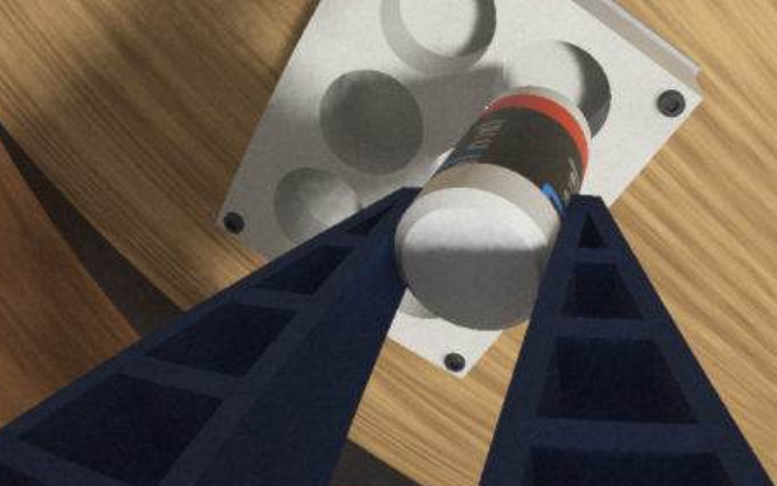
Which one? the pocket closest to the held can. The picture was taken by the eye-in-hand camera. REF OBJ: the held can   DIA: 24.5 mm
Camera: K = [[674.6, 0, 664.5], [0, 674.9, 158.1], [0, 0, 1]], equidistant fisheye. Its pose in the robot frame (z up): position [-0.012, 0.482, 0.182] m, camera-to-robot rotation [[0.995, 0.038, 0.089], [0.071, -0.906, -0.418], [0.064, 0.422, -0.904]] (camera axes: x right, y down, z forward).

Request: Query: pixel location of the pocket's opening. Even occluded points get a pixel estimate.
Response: [551, 97]
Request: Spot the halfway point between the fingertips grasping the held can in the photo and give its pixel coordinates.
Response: [500, 210]
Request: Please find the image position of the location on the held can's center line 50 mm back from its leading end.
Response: [473, 261]
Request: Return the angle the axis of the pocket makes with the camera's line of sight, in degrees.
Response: 21°
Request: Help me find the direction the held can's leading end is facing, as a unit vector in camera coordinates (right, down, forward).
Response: [0.01, -0.39, 0.92]
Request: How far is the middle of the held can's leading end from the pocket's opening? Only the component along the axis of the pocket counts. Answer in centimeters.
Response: 2.31 cm
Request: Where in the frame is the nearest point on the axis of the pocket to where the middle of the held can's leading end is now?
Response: [541, 135]
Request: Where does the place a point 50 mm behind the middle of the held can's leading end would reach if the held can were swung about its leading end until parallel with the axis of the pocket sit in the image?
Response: [499, 273]
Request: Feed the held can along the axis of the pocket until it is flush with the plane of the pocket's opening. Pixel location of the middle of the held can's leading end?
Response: [546, 100]
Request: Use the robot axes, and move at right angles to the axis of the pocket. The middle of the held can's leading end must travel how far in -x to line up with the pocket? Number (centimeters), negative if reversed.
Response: -0.13
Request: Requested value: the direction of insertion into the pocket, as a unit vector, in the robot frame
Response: [0.00, 0.00, -1.00]
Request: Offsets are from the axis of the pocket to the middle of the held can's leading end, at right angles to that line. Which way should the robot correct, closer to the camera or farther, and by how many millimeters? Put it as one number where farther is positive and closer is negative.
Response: -1.1 mm
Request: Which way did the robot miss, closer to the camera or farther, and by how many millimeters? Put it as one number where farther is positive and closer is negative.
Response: +1.1 mm
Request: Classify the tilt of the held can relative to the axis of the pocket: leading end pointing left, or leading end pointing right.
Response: right
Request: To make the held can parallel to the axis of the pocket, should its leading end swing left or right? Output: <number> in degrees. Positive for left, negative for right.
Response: 5
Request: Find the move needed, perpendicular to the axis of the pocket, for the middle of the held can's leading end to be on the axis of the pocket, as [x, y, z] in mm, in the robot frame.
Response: [1.3, 0.8, 0.0]
